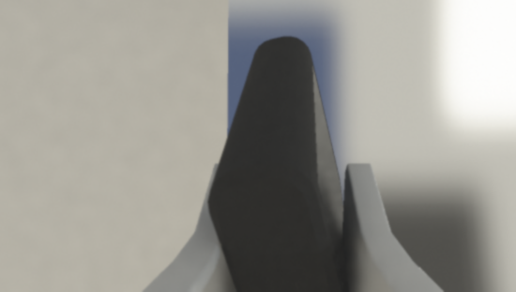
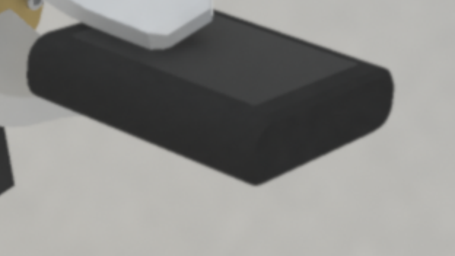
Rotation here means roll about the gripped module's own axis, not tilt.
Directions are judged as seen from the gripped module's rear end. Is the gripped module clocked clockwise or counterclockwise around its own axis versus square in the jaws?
counterclockwise
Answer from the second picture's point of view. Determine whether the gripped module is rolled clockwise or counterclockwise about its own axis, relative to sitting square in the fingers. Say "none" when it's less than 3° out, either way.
clockwise
